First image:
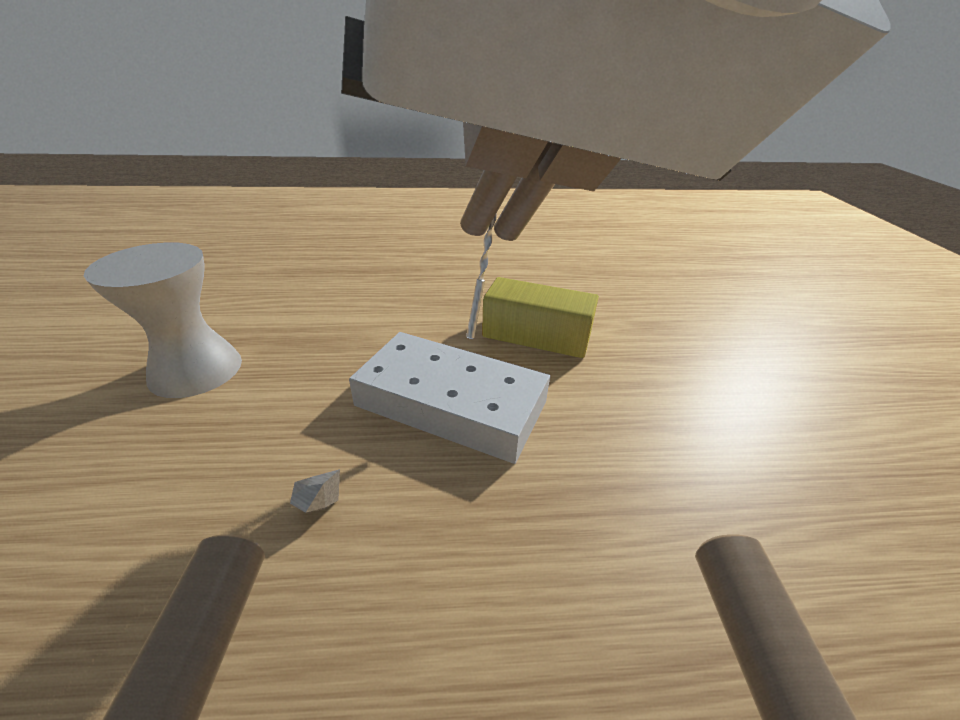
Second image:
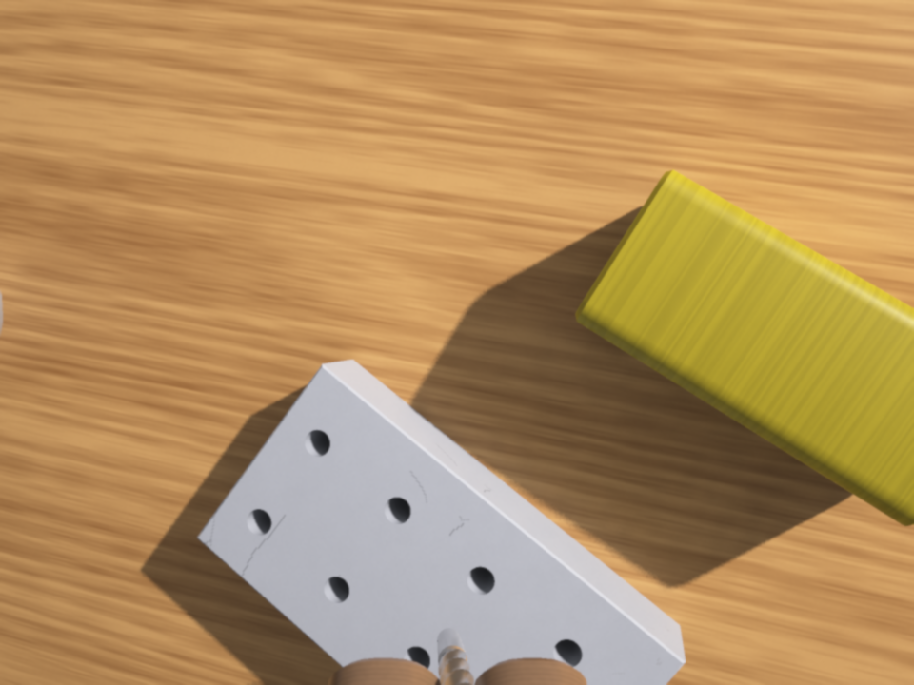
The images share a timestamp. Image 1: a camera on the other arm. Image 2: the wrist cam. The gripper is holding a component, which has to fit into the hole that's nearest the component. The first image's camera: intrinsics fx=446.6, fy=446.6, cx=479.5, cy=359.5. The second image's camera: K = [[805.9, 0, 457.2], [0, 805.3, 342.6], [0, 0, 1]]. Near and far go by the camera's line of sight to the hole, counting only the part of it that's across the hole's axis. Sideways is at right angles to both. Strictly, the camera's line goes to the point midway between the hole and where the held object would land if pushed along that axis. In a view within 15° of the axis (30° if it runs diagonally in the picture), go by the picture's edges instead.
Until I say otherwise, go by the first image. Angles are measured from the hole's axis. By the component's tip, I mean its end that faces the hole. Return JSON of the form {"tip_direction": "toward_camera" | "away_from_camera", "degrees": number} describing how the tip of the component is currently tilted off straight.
{"tip_direction": "toward_camera", "degrees": 19.6}
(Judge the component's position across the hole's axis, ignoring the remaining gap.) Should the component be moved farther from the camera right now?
Yes
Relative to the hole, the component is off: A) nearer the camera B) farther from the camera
A
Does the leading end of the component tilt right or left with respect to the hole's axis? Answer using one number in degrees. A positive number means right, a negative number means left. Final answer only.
-9.3
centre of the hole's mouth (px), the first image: (471, 368)
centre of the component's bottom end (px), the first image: (470, 337)
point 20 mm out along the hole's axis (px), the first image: (471, 336)
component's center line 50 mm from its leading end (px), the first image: (489, 231)
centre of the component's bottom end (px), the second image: (448, 640)
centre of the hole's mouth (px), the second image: (481, 580)
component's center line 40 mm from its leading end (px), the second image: (455, 673)
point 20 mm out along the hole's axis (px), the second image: (459, 617)
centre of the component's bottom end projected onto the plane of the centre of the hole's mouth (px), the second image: (473, 596)
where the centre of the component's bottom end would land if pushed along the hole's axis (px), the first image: (469, 373)
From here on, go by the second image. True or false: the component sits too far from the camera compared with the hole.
True
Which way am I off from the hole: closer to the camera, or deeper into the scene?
Deeper into the scene.
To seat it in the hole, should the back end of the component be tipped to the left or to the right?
left
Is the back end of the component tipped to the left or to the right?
right
